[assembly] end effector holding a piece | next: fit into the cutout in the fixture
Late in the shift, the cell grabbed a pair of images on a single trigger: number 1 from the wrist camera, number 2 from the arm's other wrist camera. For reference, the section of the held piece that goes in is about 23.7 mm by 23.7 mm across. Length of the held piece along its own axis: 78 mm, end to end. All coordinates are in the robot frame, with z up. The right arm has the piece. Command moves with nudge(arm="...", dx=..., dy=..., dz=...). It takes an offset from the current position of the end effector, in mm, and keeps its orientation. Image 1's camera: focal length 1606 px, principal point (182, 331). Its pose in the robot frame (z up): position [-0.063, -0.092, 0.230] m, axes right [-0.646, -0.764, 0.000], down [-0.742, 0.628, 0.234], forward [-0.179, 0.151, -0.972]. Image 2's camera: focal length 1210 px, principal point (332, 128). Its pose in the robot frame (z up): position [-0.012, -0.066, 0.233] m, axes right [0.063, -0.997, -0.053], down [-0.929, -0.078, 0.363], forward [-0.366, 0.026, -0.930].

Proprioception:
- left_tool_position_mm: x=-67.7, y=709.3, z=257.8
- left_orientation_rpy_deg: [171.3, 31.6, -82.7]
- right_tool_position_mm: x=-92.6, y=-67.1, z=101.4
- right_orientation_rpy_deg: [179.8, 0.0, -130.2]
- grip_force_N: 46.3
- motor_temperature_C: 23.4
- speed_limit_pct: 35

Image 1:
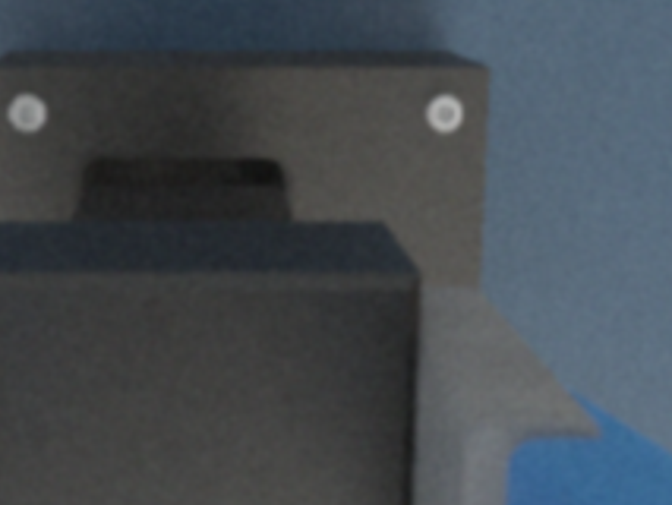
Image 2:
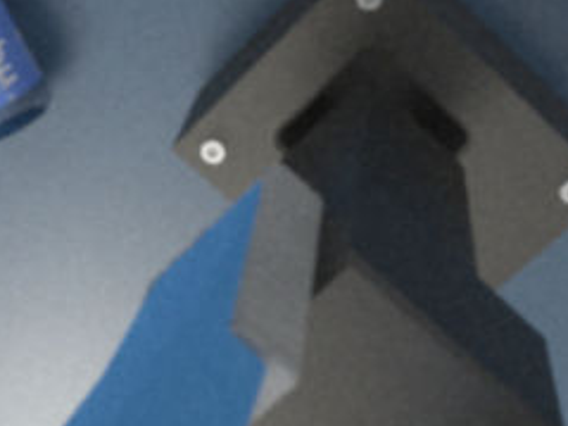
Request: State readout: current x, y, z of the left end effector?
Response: x=-67.7, y=709.3, z=257.8
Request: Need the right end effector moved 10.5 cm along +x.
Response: nudge(arm="right", dx=105.0, dy=0.0, dz=0.0)
